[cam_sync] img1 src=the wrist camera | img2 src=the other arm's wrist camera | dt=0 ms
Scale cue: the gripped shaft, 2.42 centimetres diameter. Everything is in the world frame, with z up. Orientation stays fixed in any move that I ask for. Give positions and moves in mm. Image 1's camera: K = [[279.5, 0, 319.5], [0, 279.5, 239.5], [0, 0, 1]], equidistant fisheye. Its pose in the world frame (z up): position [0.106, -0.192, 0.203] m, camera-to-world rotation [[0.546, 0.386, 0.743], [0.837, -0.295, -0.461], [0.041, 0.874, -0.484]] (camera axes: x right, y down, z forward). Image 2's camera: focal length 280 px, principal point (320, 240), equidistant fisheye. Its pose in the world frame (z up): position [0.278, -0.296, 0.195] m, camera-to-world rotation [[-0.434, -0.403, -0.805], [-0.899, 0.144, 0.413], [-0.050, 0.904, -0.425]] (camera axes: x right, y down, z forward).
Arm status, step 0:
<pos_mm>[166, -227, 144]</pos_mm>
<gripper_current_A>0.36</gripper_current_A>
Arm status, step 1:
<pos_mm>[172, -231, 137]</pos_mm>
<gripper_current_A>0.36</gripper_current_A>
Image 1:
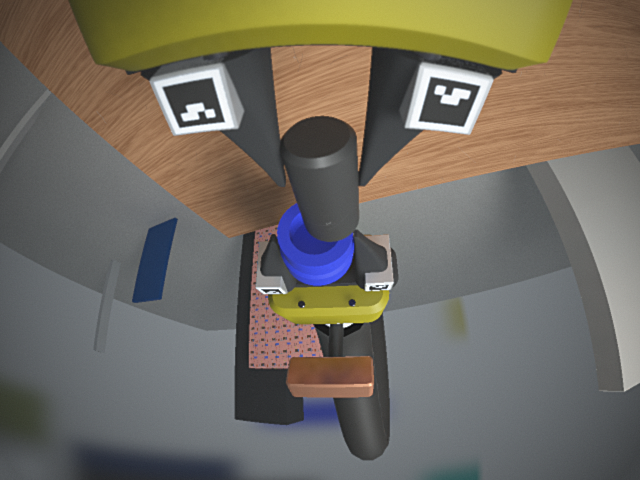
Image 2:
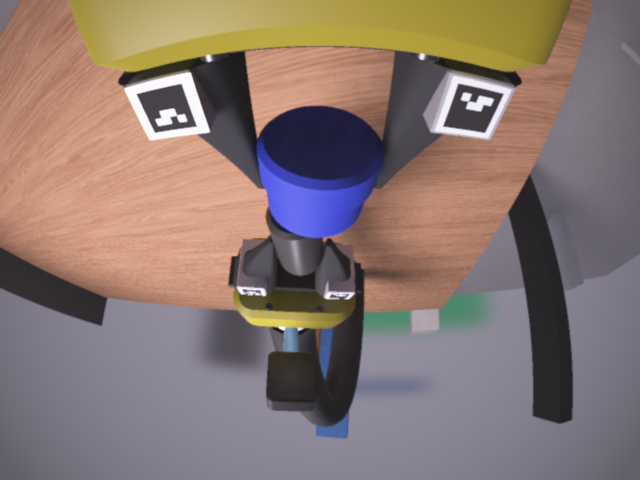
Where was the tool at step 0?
[166, -227, 144]
